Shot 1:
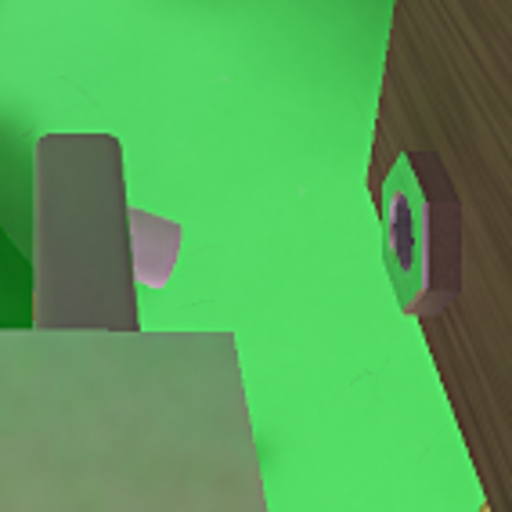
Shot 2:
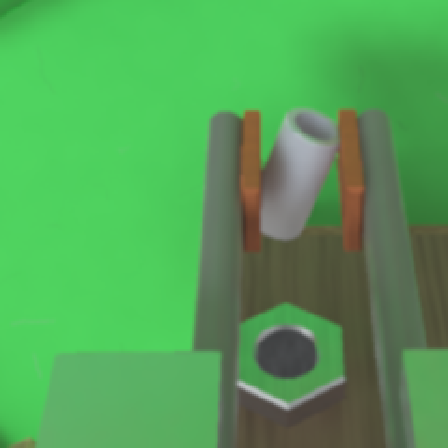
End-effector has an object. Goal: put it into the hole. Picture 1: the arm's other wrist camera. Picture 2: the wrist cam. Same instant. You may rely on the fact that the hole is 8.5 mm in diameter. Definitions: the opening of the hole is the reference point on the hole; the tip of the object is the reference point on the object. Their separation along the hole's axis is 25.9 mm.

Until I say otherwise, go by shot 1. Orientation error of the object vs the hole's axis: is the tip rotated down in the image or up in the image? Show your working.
Tip at [167, 255]
10 mm back along its center line: [83, 225]
If it were straight, that would be at [76, 254]
The difference has a component of 29.6 px up in the image
At about 9.42 px/mm, that's 29.6 / 9.42 = 3.1 mm
Its back end leans asin(3.1 / 10) = 18° that way, so its tip points down in the image
So: down

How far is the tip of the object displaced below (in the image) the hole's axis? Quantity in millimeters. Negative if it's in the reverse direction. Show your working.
Tip at [167, 255], hole at [400, 233]
Gap along the axis ≈ 25.9 mm
Pushed straight in, it lands at [404, 257]
Its miss has a component of 24.3 px down in the image
Scale that way ≈ 9.35 px/mm
Offset = 24.3 / 9.35 = 2.6 mm
So: 2.6

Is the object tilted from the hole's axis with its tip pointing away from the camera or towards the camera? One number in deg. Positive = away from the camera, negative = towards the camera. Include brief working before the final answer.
If it were straight, the object would be seen about 84° from end-on
It's seen about 74° from end-on
Its back end leans 84 - 74 = 10° towards the camera, so its tip points away from the camera
So: 10

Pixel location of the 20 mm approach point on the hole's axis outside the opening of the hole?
[219, 231]

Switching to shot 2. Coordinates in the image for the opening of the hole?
[286, 351]

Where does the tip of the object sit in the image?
[274, 218]

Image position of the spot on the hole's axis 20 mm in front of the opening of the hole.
[285, 240]

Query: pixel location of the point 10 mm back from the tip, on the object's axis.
[302, 154]

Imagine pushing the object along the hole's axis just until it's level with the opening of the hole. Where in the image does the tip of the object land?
[276, 364]
